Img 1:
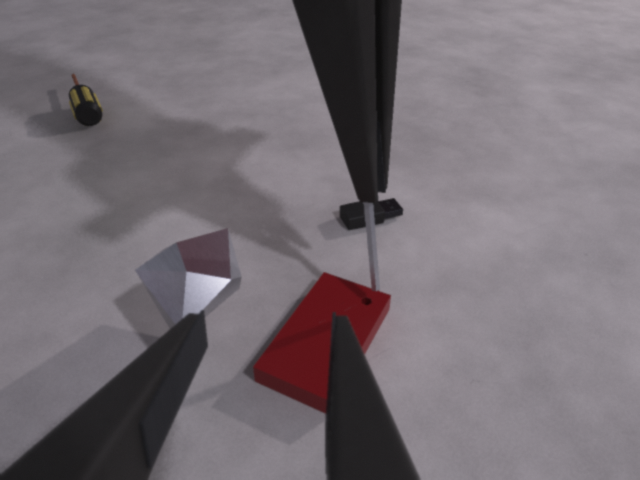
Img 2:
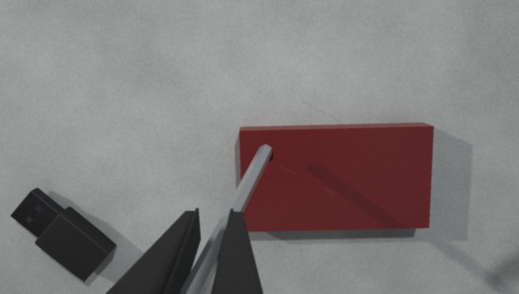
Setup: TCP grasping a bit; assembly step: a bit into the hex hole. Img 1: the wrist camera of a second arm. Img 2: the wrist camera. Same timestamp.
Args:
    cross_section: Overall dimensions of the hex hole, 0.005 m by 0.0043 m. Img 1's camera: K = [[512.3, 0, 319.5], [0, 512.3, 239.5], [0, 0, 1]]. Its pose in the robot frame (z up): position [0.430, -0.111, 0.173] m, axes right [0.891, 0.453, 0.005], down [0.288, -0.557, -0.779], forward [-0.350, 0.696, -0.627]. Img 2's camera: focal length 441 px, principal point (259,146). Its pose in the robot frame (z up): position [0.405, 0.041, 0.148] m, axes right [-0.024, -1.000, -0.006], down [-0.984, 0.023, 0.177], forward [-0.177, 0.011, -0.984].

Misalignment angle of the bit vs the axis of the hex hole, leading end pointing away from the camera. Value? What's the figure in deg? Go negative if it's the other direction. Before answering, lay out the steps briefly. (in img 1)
If it were straight, the bit would be seen about 46° from end-on
It's seen about 64° from end-on
Its tail end leans 64 - 46 = 18° away from the camera, so its leading end points towards the camera
=> -18
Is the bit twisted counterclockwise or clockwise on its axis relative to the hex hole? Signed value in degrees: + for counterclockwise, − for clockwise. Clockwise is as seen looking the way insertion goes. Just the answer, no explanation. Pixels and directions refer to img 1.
-1
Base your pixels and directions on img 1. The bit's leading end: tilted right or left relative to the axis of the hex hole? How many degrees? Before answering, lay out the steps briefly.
Leading end at (375,289)
30 mm back along its center line: (370,223)
If it were straight, that would be at (381,234)
The difference has a component of 12.3 px left
At about 2.51 px/mm, that's 12.3 / 2.51 = 4.9 mm
Its tail end leans asin(4.9 / 30) = 9° that way, so its leading end points right
=> right, 9°
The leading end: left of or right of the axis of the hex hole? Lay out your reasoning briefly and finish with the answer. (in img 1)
Leading end at (375,289), hex hole at (366,300)
Gap along the axis ≈ 8.6 mm
Pushed straight in, it lands at (374,303)
Its miss has a component of 8.1 px right
Scale that way ≈ 2.28 px/mm
Offset = 8.1 / 2.28 = 3.6 mm
=> right
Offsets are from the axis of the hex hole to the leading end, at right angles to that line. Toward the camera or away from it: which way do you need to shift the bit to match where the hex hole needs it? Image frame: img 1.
Away
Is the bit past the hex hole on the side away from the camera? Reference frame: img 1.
No
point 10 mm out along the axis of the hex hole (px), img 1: (367,284)
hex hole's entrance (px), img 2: (266,156)
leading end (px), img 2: (266,150)
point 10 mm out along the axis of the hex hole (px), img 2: (266,163)
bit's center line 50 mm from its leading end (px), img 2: (211,256)
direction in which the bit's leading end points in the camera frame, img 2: [0.23, -0.42, 0.88]
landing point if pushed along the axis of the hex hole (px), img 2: (265,145)
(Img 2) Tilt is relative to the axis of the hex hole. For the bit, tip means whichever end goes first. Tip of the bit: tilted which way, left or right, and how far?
13° to the right
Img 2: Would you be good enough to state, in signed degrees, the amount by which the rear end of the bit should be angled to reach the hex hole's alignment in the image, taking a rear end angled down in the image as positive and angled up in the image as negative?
-15°
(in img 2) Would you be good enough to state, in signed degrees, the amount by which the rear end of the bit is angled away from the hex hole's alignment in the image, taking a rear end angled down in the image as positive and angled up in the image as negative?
+15°
